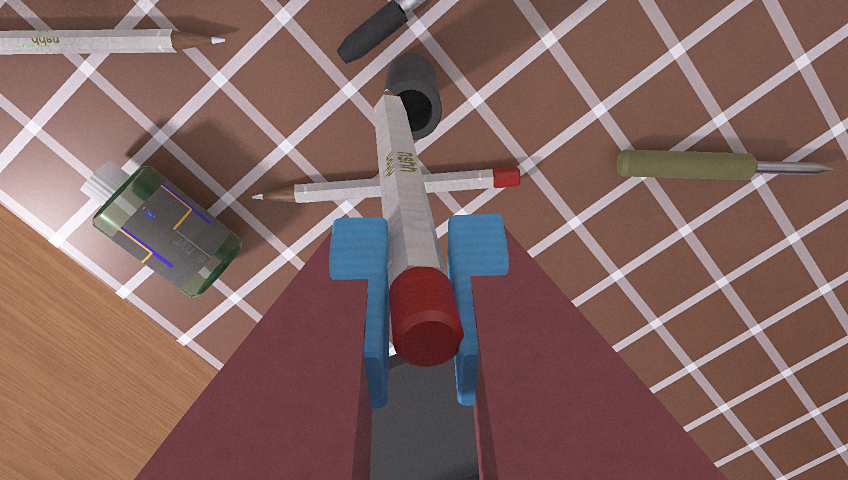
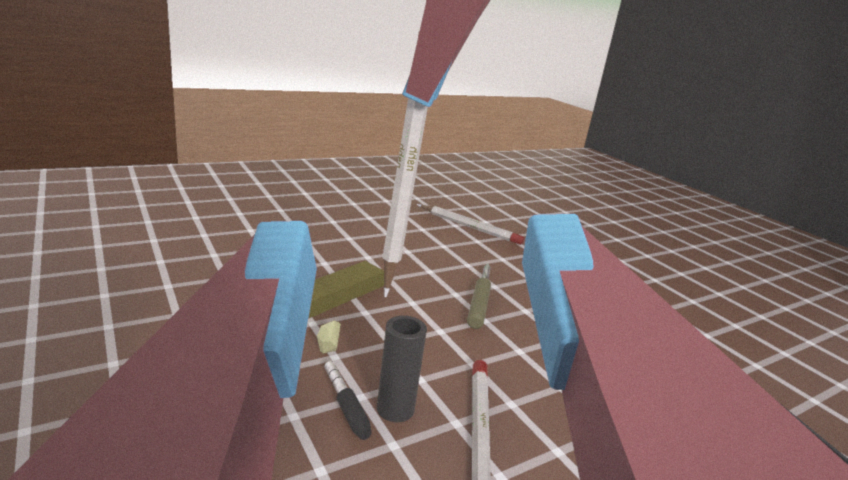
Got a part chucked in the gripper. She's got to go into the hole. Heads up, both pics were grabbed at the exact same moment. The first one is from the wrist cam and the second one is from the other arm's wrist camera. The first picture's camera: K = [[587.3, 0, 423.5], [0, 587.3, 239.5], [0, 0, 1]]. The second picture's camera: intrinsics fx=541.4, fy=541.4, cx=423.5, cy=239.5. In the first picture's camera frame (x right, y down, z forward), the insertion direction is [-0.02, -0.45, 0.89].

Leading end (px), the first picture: [386, 90]

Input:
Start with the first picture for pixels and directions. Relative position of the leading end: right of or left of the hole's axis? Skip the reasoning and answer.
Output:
Left

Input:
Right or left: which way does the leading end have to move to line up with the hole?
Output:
Right
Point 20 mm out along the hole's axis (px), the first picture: [411, 126]

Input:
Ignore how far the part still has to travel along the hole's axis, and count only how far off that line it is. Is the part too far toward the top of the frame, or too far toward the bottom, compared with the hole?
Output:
Too far toward the top

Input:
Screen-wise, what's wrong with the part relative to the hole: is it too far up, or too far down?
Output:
It's too far up on the screen.
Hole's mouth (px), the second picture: [406, 326]
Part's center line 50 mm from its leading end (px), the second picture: [400, 205]
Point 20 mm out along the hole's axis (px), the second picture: [410, 294]
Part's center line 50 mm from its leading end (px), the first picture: [395, 142]
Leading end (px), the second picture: [385, 296]
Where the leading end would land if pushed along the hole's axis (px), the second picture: [381, 329]
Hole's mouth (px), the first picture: [411, 111]

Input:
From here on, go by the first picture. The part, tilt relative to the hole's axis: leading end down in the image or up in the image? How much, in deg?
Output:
Up, 2°
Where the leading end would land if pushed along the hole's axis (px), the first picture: [388, 77]

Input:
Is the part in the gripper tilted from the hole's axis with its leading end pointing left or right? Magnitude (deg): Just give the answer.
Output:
Left, 5°

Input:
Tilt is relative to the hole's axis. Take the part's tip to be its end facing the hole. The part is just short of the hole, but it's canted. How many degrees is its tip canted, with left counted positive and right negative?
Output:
+5°

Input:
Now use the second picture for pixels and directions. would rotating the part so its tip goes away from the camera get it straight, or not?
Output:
yes

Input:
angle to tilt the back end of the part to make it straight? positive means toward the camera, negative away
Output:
+4°
